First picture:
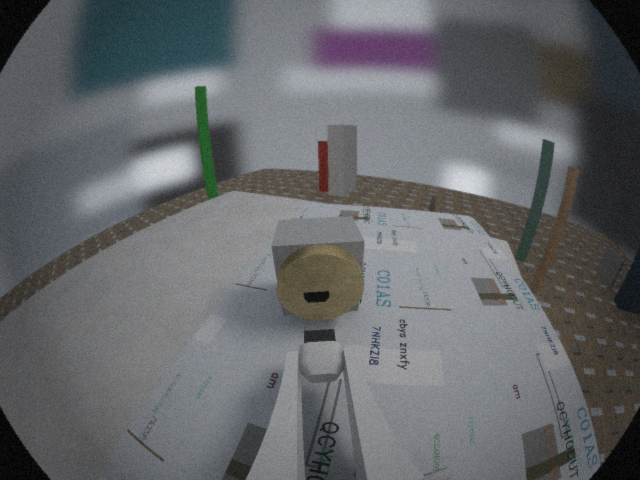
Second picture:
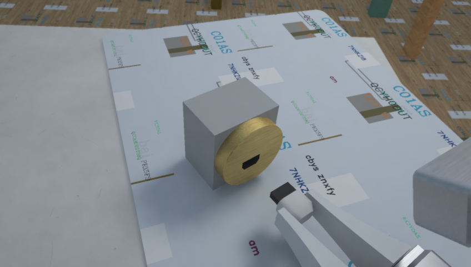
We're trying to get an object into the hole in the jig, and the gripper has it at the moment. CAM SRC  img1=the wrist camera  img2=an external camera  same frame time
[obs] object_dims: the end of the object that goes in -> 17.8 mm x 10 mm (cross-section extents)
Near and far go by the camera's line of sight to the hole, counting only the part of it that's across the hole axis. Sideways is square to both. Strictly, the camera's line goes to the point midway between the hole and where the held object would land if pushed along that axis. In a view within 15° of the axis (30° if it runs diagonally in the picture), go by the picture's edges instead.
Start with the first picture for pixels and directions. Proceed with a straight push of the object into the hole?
Yes. It's lined up and straight, so guide it straight in.
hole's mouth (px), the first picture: (316, 297)
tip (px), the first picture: (319, 334)
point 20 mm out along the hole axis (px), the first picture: (318, 317)
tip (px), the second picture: (278, 190)
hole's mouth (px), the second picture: (250, 162)
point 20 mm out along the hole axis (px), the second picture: (266, 178)
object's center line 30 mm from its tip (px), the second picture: (305, 218)
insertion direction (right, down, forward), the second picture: [-0.60, -0.59, 0.55]
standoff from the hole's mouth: 34.3 mm
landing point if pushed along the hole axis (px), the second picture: (250, 162)
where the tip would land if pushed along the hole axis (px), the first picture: (316, 297)
